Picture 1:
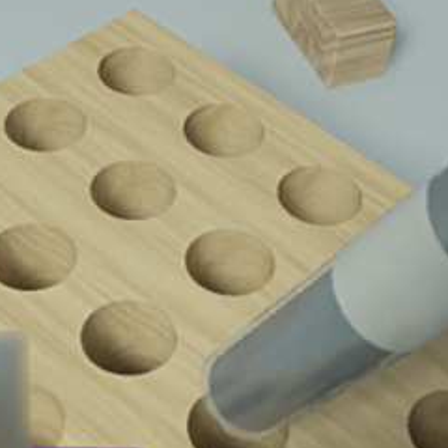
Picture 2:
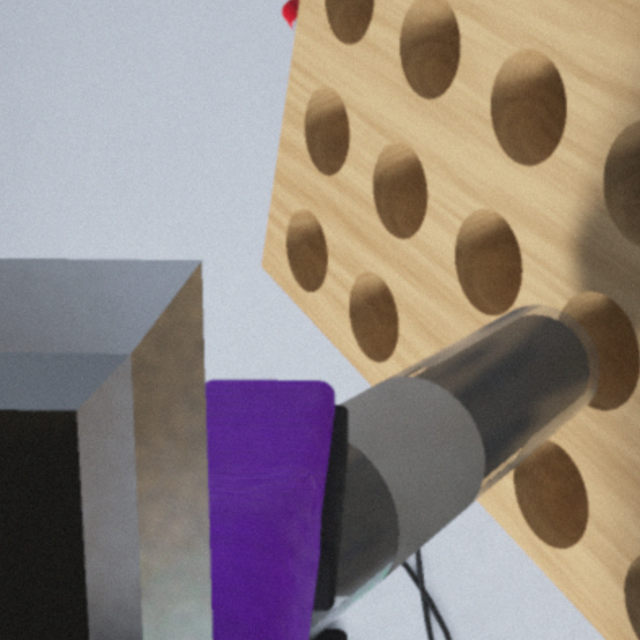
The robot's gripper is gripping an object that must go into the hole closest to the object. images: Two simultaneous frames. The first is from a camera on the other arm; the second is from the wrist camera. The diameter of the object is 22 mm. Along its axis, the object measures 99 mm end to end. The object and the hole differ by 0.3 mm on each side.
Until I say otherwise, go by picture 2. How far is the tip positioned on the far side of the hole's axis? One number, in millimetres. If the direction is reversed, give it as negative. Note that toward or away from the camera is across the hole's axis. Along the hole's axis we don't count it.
0
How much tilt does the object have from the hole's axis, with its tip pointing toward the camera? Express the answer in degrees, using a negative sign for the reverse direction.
-25
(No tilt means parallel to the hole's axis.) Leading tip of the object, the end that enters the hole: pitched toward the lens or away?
Away
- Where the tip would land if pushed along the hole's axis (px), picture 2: [595, 351]
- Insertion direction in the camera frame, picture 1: [-0.05, 0.61, 0.79]
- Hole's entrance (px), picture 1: [237, 427]
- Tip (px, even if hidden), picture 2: [543, 362]
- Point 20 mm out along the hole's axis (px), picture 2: [513, 368]
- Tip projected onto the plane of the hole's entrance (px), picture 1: [238, 427]
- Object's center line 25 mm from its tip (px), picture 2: [486, 401]
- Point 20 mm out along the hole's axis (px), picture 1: [246, 373]
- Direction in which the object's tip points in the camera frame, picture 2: [0.50, -0.20, 0.84]
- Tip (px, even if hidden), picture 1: [243, 392]
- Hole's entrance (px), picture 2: [595, 351]
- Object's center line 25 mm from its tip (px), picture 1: [308, 347]
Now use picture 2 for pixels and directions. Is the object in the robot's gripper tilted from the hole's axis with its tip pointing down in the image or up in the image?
Up
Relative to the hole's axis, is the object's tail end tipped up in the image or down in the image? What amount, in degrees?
10 degrees down
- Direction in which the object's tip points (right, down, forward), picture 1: [-0.45, 0.37, 0.81]
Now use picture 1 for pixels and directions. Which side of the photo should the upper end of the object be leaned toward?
The left.
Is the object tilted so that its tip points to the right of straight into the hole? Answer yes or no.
no
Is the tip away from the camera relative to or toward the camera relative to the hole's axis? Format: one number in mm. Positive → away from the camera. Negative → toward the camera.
0
